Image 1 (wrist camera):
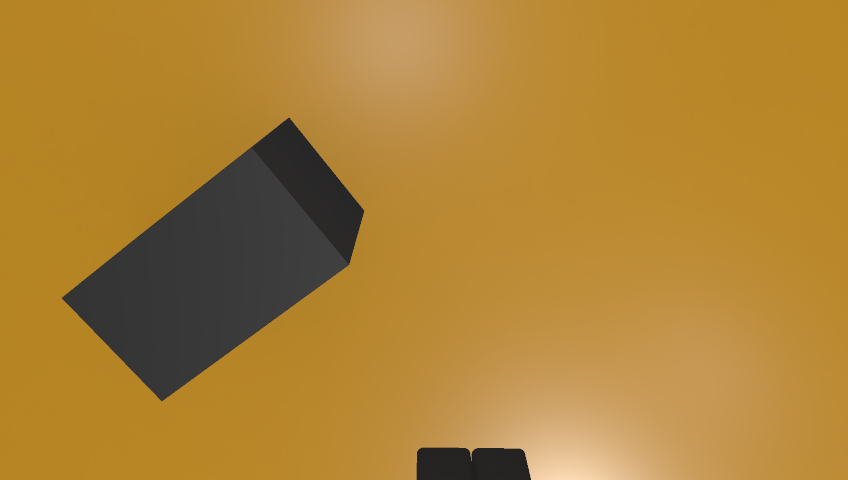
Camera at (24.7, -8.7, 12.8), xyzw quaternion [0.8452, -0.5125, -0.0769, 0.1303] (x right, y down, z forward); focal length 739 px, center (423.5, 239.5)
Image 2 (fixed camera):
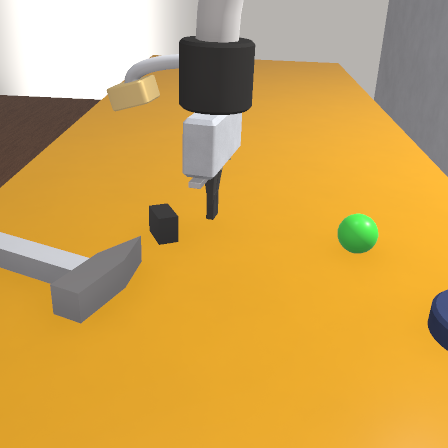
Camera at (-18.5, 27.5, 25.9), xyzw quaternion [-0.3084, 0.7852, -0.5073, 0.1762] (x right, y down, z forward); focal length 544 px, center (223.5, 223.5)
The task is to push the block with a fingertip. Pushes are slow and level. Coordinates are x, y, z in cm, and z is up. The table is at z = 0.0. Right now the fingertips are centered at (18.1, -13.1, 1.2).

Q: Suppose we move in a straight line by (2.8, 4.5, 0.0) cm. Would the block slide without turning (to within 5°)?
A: No
